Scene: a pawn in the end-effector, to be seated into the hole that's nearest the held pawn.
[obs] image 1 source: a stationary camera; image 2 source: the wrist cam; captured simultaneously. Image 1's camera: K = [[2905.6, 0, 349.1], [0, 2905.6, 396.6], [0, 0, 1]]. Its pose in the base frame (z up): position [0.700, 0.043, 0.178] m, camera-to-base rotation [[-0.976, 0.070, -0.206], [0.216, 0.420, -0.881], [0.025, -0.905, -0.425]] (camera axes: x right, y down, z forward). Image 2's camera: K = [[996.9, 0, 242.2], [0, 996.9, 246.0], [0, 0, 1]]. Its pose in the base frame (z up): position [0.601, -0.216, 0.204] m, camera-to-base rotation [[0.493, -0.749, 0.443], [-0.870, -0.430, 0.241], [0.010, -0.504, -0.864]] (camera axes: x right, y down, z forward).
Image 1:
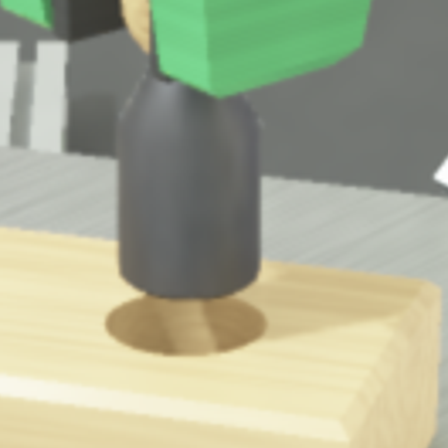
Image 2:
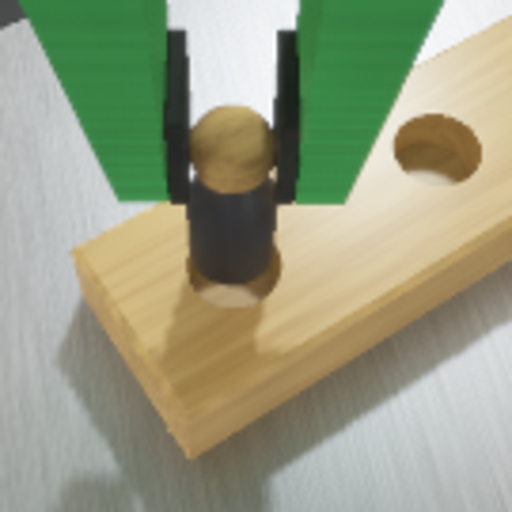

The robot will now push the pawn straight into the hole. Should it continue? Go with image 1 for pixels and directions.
Yes. It's lined up and straight, so slide it straight in.
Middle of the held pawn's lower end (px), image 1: [189, 275]
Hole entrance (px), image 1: [186, 323]
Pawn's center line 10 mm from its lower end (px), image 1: [189, 164]
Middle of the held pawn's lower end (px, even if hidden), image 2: [231, 249]
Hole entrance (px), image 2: [234, 264]
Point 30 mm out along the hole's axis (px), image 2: [234, 141]
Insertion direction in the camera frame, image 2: [-0.01, 0.50, 0.86]
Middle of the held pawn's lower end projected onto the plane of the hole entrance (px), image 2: [231, 265]
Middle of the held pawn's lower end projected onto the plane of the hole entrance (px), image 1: [189, 324]
